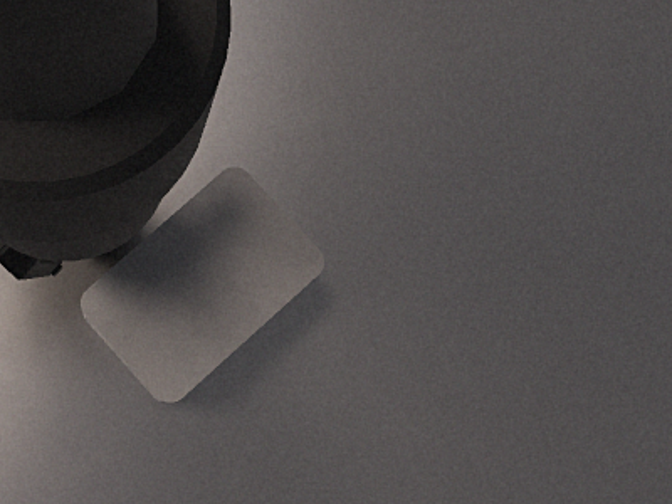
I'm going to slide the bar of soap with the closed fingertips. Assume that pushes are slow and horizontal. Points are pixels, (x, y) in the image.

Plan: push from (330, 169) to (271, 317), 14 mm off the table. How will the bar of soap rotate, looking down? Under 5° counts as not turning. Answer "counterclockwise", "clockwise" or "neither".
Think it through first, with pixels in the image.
In the image, it goes mostly down.
The center of mass is at (200, 286).
The push's line passes right of the center of mass.
Pushing down, right of the center of mass, turns it clockwise.
Answer: clockwise
